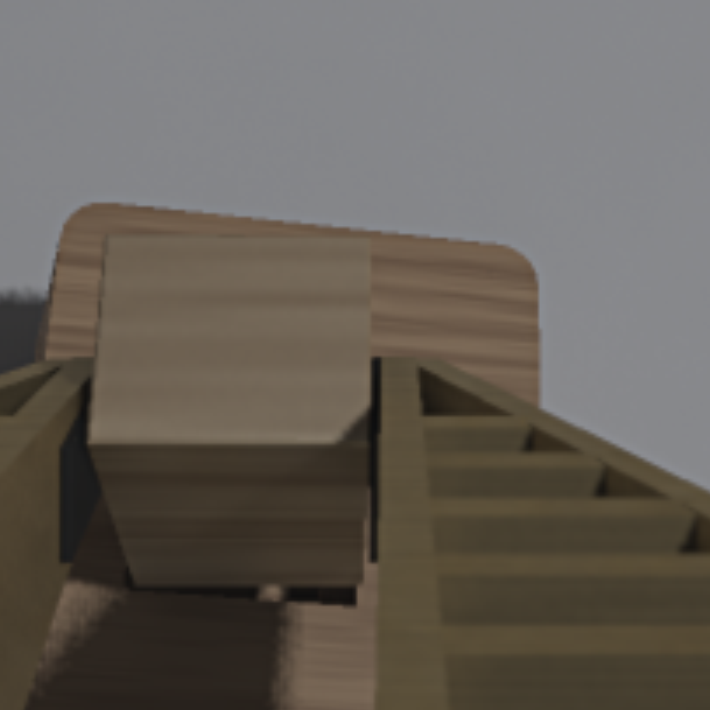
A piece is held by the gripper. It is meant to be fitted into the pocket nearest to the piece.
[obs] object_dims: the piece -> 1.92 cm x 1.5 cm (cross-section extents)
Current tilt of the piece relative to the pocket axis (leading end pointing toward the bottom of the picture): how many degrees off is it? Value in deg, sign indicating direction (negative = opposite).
1.5

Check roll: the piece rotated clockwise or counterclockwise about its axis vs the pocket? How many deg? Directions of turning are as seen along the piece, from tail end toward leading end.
Counterclockwise, 1.4°
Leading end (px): [252, 496]
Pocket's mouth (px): [246, 502]
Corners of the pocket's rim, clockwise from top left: [141, 401], [361, 421], [355, 606], [123, 589]
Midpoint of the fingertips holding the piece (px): [244, 407]
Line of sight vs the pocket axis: 16.1°
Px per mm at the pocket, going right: 11.2
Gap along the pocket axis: 0.3 cm
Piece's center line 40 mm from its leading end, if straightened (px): [344, 354]
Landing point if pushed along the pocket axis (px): [246, 505]
